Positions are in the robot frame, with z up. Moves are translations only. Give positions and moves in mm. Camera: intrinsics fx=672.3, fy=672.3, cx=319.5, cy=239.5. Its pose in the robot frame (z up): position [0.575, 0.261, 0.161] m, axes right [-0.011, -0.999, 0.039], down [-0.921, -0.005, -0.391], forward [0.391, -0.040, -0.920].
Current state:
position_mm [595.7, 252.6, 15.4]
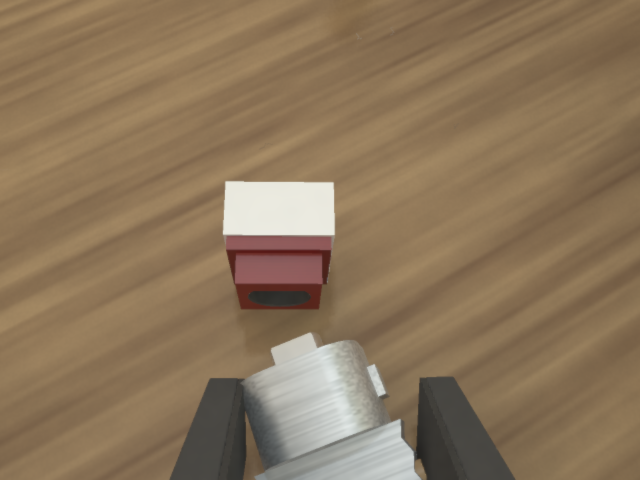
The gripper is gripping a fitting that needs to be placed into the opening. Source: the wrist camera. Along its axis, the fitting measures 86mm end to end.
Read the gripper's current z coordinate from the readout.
15.4

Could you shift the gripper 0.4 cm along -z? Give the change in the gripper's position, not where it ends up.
[0.0, 0.0, -4.0]
